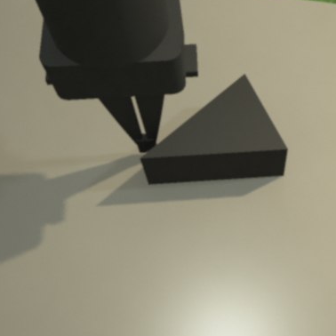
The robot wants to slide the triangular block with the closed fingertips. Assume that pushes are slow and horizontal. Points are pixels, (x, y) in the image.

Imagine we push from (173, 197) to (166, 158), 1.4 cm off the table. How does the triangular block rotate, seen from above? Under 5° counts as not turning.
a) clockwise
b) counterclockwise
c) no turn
a
